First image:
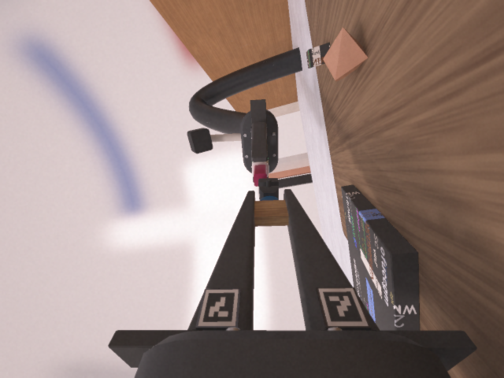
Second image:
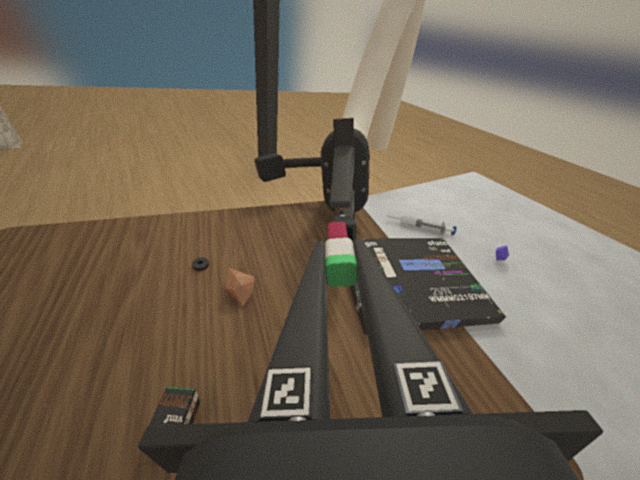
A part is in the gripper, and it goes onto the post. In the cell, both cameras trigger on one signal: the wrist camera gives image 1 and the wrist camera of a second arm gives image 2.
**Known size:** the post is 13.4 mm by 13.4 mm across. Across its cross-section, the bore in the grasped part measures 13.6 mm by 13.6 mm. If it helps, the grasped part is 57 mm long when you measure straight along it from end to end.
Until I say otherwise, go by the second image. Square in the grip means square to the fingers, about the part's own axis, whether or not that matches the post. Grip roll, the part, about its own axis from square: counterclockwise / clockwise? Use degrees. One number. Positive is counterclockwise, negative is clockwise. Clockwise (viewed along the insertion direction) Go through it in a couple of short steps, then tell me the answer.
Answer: Across its leading end, its midline runs from [332, 236] to [356, 234]
Square in the fingers, that would run from [332, 236] to [356, 234]
So it's rolled about 0°
So: 0
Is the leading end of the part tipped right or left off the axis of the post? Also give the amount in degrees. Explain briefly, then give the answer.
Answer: Leading end at [344, 235]
30 mm back along its center line: [341, 217]
If it were straight, that would be at [341, 217]
The difference has a component of 0.0 px left
At about 1.12 px/mm, that's 0.0 / 1.12 = 0.0 mm
Its tail end leans asin(0.0 / 30) = 0° that way
So: 0°
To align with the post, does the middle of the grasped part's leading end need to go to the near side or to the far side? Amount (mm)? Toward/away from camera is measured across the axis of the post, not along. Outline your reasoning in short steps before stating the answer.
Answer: The second image: leading end at [344, 235], post at [336, 229]
The first image: leading end at [268, 186], post at [260, 180]
Let g be the gap along the axis, d the offset away from the second image's camera, and s the offset to the right in the second image
s ≈ 5.5 mm
In the second image it looks -4.9 mm out along the axis: 0.51 g - 0.86 d + 0.02 s = -4.9
In the first image it looks 7.6 mm across the axis (right is positive): 1.0 d - 0.04 s = 7.6
Solving: g = 3.4 mm, d = 7.8 mm
So: 7.8 mm to the near side
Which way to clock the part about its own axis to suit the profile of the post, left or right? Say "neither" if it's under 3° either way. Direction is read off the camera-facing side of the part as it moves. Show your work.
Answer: Across its leading end, its midline runs from [332, 236] to [356, 234]
Matched to the post, that would run from [332, 236] to [356, 234]
So it's rolled about 0°
So: neither
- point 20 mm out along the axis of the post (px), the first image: [260, 189]
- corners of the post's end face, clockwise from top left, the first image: [253, 174], [267, 173], [267, 186], [254, 186]
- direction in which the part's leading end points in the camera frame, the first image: [0.03, -0.44, 0.90]
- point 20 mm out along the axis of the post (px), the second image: [335, 217]
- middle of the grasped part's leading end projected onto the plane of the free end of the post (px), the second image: [344, 237]
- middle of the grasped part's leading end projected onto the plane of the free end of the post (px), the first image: [268, 185]
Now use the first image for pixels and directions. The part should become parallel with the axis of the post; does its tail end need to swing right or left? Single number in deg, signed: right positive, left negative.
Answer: 0
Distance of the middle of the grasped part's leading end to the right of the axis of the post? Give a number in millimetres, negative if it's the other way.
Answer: 7.3
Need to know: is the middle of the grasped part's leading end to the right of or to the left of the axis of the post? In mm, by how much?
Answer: 7.3 mm right
